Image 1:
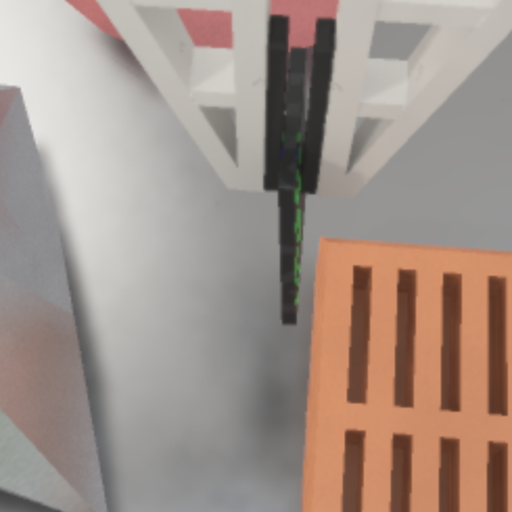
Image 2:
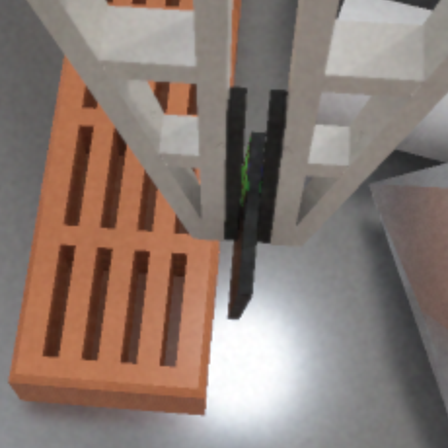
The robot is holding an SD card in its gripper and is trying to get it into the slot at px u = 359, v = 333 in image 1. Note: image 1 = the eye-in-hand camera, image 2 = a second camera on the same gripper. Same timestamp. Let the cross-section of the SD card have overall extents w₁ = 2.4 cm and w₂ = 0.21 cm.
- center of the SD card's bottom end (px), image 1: (294, 257)
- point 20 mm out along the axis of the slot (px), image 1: (371, 296)
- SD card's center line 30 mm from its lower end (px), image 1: (293, 123)
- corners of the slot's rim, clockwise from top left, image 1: (353, 265), (372, 266), (366, 404), (346, 402)
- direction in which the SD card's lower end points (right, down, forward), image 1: [0.05, 0.59, 0.80]
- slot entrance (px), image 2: (173, 308)
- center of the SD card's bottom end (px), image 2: (238, 252)
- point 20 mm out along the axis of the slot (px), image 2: (169, 270)
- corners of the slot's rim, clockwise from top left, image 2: (171, 252), (187, 253), (176, 367), (159, 365)
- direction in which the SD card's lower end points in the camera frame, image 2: [-0.01, 0.16, 0.99]
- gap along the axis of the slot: 32.7 mm
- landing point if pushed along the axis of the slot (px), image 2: (234, 317)
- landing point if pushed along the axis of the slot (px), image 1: (287, 322)

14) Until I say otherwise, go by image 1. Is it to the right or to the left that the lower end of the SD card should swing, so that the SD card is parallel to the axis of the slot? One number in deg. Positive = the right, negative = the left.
-4.9

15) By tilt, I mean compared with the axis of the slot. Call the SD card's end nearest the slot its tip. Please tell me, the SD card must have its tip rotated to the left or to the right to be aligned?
To the left.

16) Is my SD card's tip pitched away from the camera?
No.

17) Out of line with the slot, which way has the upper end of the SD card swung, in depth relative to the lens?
Away from the lens

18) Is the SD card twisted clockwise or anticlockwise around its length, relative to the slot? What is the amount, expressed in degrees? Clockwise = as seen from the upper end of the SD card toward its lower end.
0.0°
